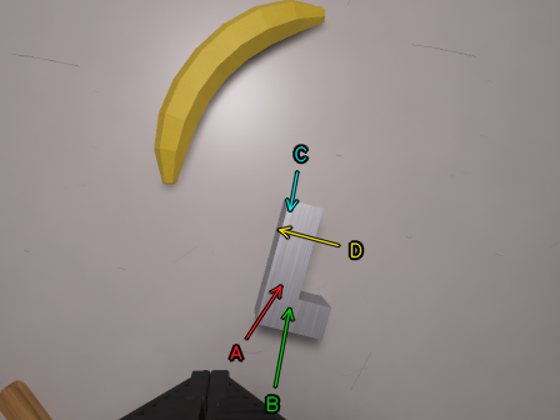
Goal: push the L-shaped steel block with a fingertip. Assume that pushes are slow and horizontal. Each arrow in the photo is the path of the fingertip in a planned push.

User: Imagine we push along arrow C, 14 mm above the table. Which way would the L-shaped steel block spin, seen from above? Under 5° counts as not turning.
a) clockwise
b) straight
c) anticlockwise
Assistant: b
